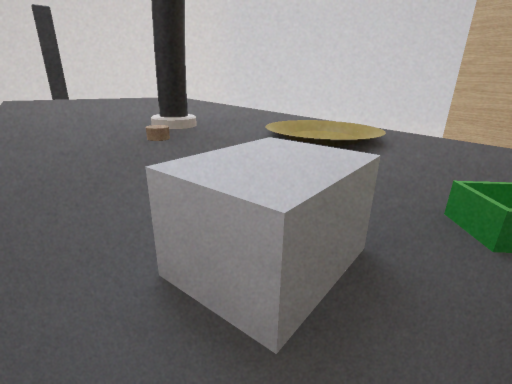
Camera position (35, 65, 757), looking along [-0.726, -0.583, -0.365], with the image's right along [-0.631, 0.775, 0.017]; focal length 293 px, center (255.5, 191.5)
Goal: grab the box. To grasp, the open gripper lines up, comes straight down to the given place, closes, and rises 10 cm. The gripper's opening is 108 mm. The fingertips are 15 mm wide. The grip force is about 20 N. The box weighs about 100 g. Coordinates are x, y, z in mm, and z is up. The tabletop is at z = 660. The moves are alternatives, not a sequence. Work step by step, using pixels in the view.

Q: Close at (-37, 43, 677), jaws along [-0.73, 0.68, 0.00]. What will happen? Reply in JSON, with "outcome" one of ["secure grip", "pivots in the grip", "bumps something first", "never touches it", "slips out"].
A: Open fingertips: (164, 365) and (487, 330)
Their height above the table: 17 mm
Way in: clear.
Between the pads: nothing. They close 6 mm to the side of it.
Answer: {"outcome": "never touches it"}

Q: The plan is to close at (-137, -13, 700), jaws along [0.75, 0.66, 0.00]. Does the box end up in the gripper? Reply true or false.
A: Open fingertips: (309, 152) and (357, 206)
Their height above the table: 40 mm
Way in: a finger hits the box at (349, 170).
Answer: false
